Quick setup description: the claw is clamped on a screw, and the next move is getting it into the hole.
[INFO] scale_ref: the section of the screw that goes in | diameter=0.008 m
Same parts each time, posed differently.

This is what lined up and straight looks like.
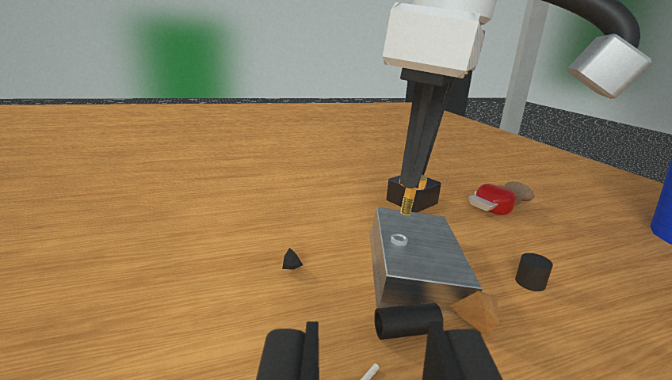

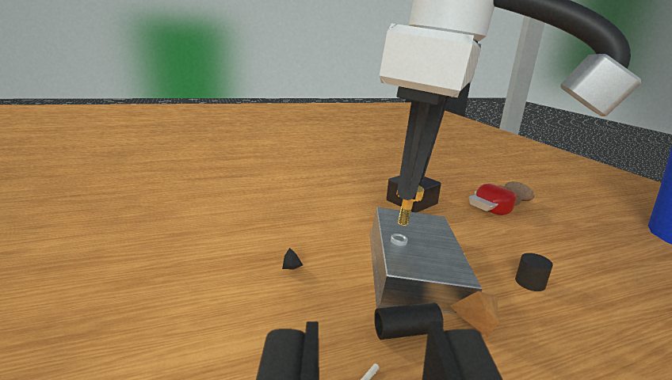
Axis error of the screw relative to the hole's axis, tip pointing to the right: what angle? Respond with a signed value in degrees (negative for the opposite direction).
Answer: 0

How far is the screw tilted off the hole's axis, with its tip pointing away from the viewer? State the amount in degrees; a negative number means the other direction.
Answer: 0

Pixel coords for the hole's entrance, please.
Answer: [399, 237]

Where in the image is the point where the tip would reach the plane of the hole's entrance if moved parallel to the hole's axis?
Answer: [399, 236]

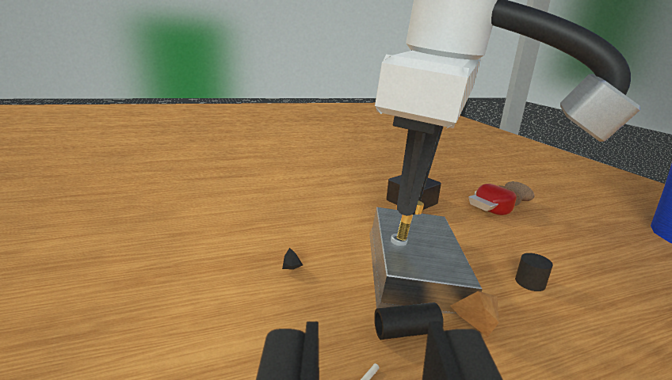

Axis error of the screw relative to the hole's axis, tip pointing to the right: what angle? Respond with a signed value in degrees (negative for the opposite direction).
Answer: -1

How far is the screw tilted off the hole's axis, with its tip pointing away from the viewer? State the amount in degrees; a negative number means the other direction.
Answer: -8

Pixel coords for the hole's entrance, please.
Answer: [399, 237]

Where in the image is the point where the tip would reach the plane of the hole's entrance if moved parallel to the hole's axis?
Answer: [401, 240]

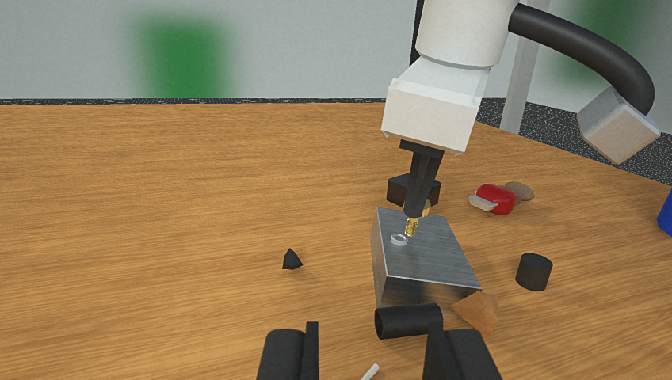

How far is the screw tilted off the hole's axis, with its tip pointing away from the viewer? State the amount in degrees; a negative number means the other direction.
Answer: 12

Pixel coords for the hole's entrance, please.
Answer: [399, 237]

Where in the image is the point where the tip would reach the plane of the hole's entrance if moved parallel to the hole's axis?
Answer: [408, 236]

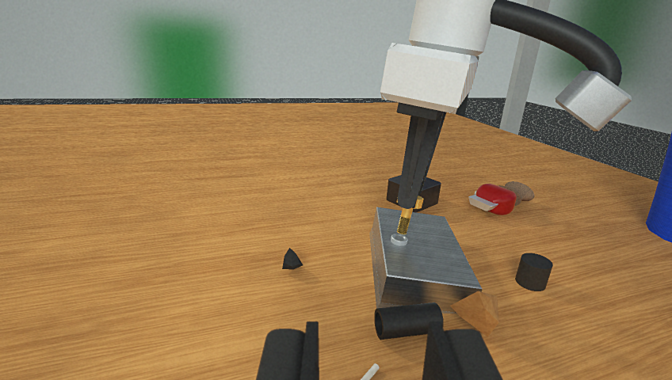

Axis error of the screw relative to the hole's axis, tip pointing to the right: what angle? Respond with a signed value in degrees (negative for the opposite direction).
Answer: -1

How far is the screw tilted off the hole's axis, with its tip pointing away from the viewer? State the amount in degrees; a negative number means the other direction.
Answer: -10

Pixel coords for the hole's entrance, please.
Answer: [399, 237]

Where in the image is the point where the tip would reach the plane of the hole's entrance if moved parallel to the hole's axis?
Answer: [400, 236]

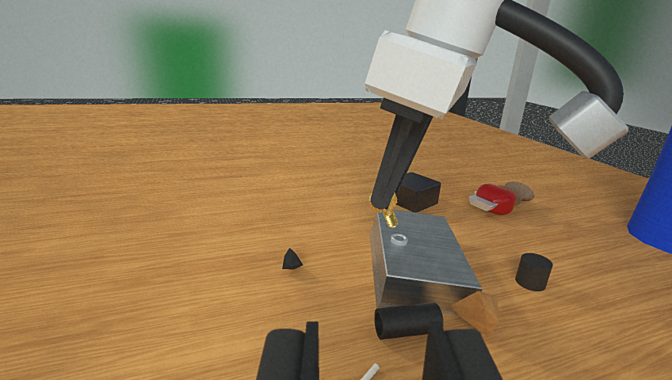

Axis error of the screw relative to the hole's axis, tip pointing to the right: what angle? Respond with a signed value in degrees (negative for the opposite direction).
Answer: 23

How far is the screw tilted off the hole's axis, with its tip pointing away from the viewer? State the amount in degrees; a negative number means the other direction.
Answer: 25

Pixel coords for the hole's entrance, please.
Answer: [399, 237]

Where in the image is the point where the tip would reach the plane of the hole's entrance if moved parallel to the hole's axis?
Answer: [390, 236]

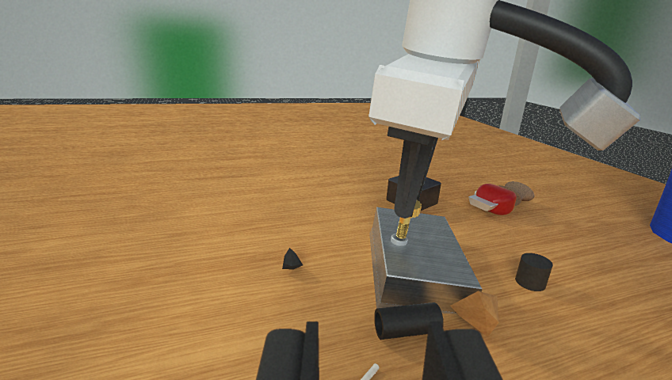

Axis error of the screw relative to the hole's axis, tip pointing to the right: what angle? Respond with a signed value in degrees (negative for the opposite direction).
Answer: 0

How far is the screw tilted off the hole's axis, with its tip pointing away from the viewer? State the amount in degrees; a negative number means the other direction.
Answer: 7

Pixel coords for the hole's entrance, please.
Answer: [399, 237]

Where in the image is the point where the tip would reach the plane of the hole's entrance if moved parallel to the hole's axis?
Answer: [401, 236]
